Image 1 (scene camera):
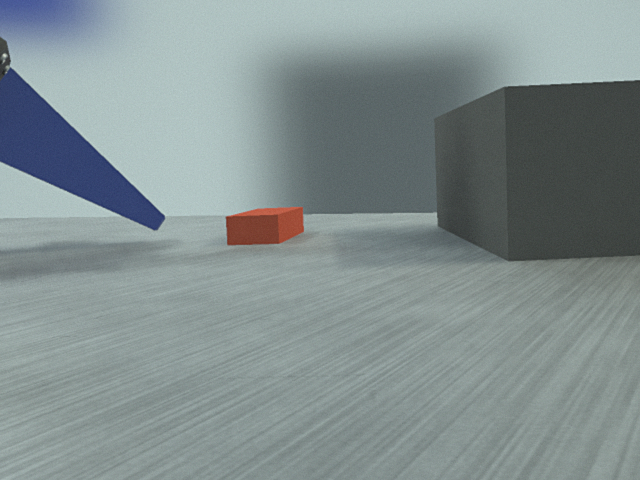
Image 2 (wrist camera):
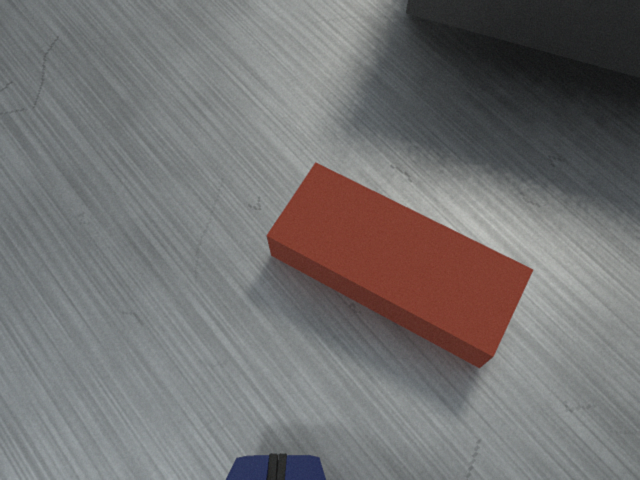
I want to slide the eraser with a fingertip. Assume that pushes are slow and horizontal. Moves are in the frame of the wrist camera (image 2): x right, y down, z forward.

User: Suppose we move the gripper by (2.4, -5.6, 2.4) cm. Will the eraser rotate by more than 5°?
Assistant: Yes

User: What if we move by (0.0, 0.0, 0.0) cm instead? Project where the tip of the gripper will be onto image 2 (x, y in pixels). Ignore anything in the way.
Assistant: (277, 466)

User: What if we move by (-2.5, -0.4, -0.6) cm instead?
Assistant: (152, 456)
